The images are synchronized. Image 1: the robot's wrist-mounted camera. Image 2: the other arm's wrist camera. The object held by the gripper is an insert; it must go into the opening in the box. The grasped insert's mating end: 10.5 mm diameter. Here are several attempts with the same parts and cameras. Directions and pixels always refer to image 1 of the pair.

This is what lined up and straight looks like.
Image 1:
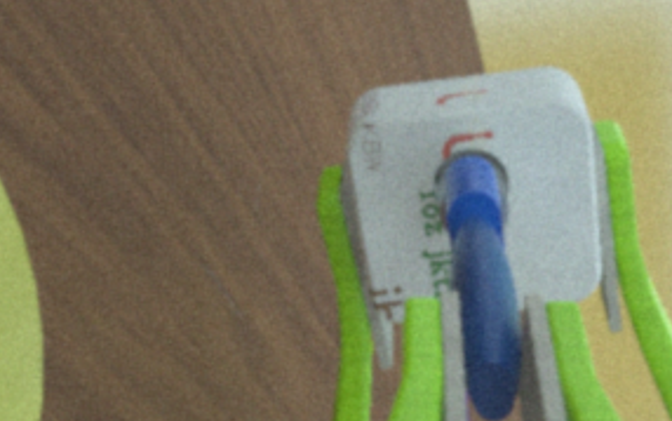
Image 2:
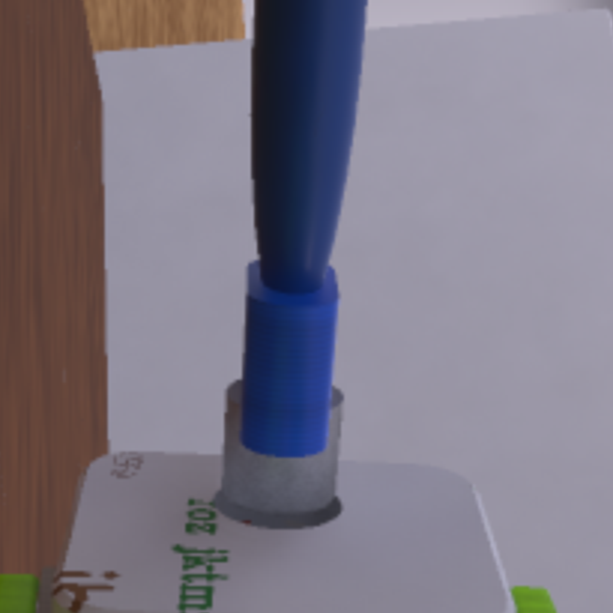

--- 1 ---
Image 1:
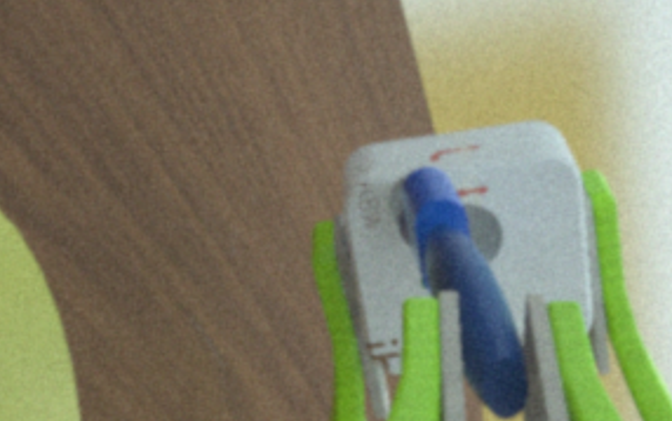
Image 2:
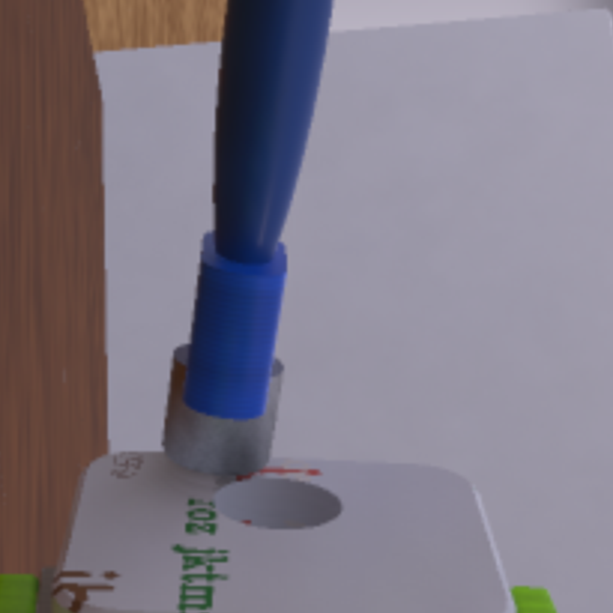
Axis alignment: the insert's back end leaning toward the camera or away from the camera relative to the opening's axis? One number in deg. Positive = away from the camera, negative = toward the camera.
0

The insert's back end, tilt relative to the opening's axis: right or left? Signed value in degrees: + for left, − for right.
-5

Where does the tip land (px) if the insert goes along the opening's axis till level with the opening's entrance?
(422, 196)

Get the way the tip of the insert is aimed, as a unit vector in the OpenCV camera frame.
[-0.19, -0.49, 0.85]
